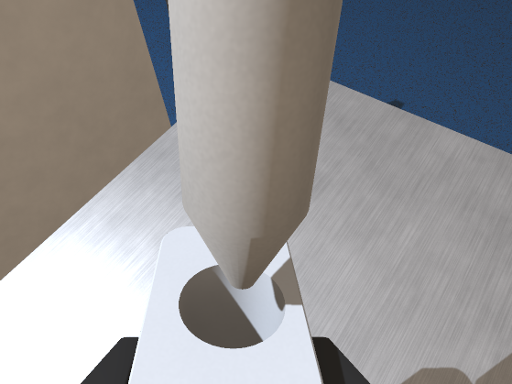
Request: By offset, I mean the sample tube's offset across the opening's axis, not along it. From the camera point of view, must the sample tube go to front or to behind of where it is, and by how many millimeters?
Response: To behind, 1.1 mm
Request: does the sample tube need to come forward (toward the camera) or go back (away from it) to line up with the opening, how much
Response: back, 1.1 mm
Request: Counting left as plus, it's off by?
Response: -1.9 mm
